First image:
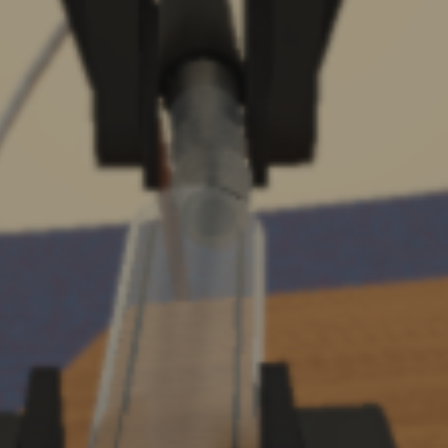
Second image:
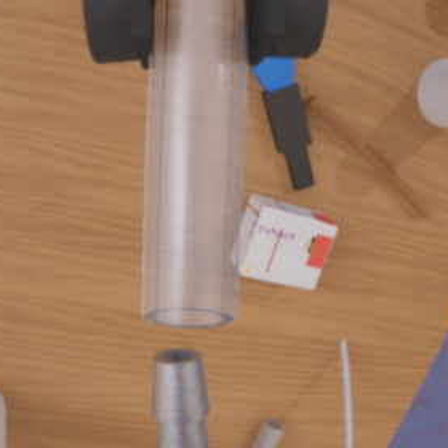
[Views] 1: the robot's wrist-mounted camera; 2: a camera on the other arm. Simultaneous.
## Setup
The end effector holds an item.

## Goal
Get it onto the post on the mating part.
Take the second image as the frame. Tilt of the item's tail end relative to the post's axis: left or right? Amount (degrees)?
Right, 4 degrees
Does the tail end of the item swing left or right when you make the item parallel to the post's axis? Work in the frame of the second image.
Left
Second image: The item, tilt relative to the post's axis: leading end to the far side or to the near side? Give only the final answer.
Near side
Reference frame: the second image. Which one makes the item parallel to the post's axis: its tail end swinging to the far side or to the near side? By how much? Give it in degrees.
Near side, 3 degrees
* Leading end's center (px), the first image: [196, 242]
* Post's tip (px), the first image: [214, 217]
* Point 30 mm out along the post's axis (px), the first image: [236, 442]
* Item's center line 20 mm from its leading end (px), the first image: [180, 404]
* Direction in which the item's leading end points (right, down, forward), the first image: [0.02, -0.27, 0.96]
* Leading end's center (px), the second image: [189, 317]
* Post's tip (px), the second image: [177, 355]
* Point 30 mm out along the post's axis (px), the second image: [163, 68]
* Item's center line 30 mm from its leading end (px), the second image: [199, 32]
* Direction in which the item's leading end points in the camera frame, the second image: [-0.04, 0.97, 0.23]
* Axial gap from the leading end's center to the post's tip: 4 mm
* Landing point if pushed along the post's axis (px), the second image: [190, 355]
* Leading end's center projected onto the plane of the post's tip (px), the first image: [195, 218]
